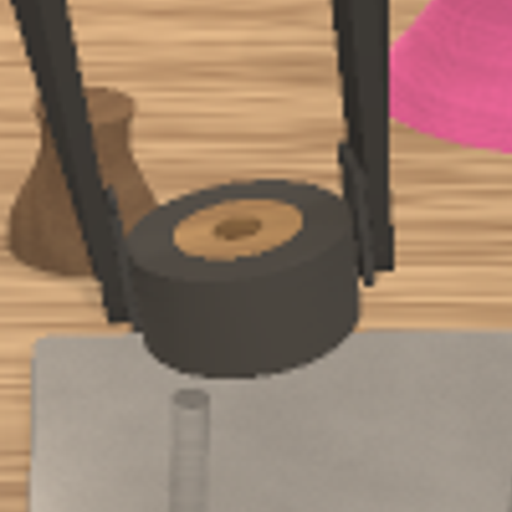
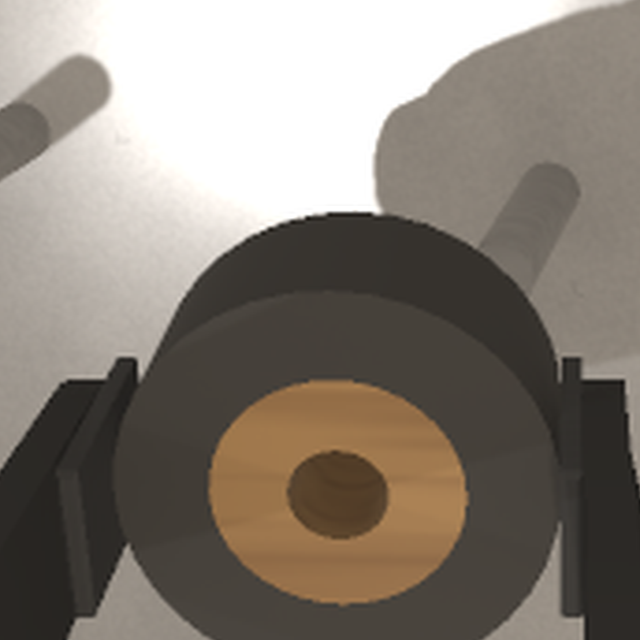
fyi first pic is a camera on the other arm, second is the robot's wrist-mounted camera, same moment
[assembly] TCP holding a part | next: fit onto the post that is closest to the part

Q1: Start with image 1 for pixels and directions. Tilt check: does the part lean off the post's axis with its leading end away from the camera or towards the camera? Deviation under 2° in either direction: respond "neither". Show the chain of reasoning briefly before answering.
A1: If it were straight, the part would be seen about 61° from end-on
It's seen about 62° from end-on
Its tail end leans 62 - 61 = 1° away from the camera, so its leading end points towards the camera
=> neither
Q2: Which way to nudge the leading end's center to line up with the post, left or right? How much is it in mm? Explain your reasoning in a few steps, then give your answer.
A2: Leading end at (252, 325), post at (191, 398)
Gap along the axis ≈ 8.1 mm
Pushed straight on, it lands at (249, 367)
Its miss has a component of 57.0 px right
Scale that way ≈ 6.02 px/mm
Offset = 57.0 / 6.02 = 9.5 mm
=> left, 9.5 mm
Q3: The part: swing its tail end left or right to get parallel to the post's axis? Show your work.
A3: Leading end at (252, 325)
10 mm back along its center line: (244, 271)
If it were straight, that would be at (255, 271)
The difference has a component of 10.9 px left
At about 6.15 px/mm, that's 10.9 / 6.15 = 1.8 mm
Its tail end leans asin(1.8 / 10) = 10° that way, so its leading end points right
=> right
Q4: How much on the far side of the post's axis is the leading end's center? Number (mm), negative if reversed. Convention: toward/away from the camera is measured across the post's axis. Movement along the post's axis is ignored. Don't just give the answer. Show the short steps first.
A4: Image 1: leading end at (252, 325), post at (191, 398)
Image 2: leading end at (362, 395), post at (499, 276)
Let g be the gap along the axis, d the offset away from image 1's camera, and s the offset to the right in image 1
s ≈ 9.5 mm
In image 1 it looks 12.5 mm out along the axis: 0.85 g + 0.52 d - 0.01 s = 12.5
In image 2 it looks 15.6 mm out along the axis: 0.42 g + 0.86 d + 0.3 s = 15.6
Solving: g = 8.2 mm, d = 10.8 mm
=> 10.8
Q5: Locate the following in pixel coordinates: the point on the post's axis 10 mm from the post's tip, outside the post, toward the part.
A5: (193, 345)
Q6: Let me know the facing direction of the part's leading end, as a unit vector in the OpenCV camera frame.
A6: [0.16, 0.83, 0.54]
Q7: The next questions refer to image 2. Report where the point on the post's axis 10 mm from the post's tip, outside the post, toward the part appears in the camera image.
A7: (475, 318)
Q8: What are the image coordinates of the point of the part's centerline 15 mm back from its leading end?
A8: (342, 478)
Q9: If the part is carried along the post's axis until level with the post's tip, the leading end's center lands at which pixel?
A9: (386, 359)
